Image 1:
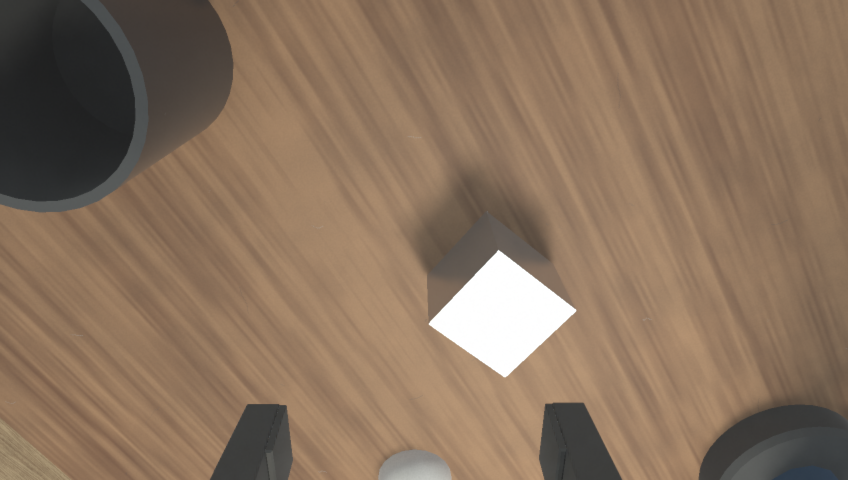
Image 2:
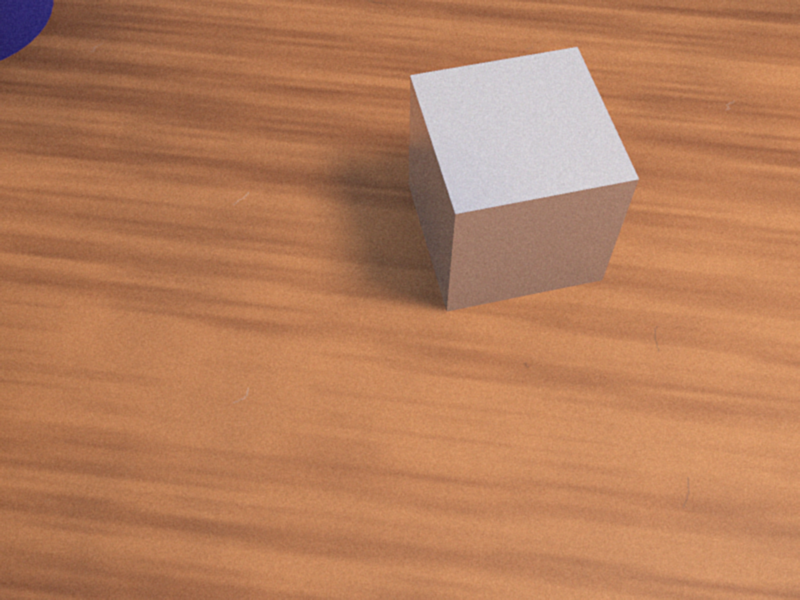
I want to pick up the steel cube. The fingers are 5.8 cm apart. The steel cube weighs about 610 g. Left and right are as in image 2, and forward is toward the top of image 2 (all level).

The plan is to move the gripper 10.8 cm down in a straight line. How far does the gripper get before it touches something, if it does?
About 9.7 cm
